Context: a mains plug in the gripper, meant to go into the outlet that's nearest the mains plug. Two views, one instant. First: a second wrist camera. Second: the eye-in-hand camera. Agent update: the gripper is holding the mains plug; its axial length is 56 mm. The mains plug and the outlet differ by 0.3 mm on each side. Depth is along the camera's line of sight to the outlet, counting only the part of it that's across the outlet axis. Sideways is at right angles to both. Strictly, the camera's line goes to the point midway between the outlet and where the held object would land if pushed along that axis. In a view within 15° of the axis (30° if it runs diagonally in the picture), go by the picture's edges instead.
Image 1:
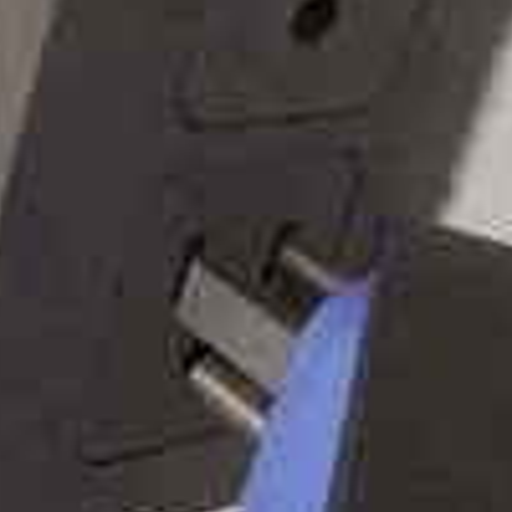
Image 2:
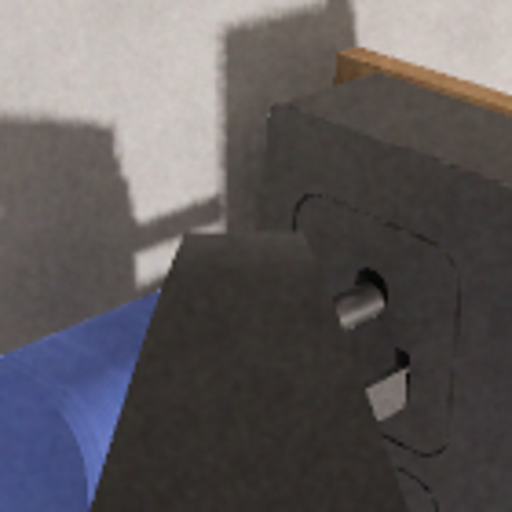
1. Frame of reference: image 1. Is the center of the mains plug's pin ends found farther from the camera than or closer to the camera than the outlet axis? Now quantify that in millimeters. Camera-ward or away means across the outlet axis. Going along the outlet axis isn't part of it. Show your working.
Image 1: leading end at (219, 320), outlet at (220, 306)
Image 2: leading end at (371, 335), outlet at (369, 325)
Let g be the gap along the axis, d the offset away from image 1's camera, and s the offset downward in image 1
s ≈ 1.2 mm
In image 1 it looks 0.7 mm out along the axis: 0.83 g + 0.55 d = 0.7
In image 2 it looks 1.3 mm across the axis (down is positive): -0.95 d - 0.3 s = 1.3
Solving: g = 2.0 mm, d = -1.7 mm
Answer: closer, 1.7 mm
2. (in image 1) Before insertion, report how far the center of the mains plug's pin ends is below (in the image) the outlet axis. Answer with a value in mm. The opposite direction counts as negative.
+1.2
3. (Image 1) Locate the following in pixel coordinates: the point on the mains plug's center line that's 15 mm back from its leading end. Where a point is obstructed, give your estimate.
(325, 402)
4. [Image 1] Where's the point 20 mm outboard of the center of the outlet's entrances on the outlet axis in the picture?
(362, 414)
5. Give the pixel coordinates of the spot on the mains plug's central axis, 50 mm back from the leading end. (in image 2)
(82, 476)
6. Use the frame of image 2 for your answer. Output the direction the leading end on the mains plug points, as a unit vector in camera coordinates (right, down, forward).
[0.74, -0.33, 0.59]
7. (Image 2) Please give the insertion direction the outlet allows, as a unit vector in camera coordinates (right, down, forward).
[0.74, -0.33, 0.59]
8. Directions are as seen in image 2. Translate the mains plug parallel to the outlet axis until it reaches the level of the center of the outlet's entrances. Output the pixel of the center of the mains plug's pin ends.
(381, 331)
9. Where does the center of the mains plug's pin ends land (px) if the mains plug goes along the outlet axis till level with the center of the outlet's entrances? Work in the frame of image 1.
(205, 310)
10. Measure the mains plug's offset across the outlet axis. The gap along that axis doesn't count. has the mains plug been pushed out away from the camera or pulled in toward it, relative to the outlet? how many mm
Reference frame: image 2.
pulled in toward the camera, 1.7 mm
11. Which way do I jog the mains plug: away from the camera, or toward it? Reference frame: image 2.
away
